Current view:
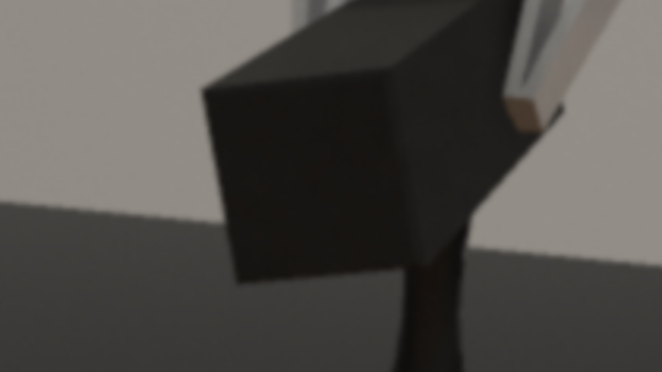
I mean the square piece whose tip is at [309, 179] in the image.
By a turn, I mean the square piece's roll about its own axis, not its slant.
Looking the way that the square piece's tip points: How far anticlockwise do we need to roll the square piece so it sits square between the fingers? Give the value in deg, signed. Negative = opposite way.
11
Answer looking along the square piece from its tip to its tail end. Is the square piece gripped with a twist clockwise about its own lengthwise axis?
No
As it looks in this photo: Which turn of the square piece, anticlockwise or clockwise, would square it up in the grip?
Clockwise
